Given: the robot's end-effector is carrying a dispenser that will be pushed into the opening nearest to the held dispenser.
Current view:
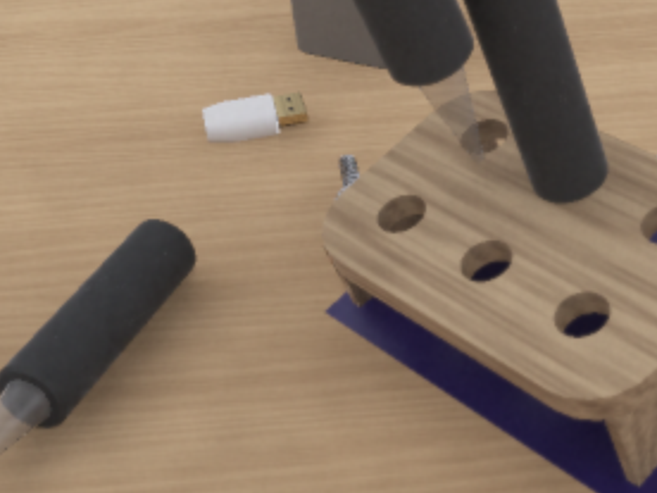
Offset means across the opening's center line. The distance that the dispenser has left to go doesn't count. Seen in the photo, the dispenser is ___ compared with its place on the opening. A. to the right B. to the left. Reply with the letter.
A
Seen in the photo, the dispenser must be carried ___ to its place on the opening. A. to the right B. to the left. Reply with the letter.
B
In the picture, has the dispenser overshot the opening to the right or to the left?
It has overshot to the right.
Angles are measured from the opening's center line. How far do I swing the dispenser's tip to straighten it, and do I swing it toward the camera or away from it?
1.6°, away from the camera
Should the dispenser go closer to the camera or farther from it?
Closer
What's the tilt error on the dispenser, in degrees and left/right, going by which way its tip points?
2.4° right
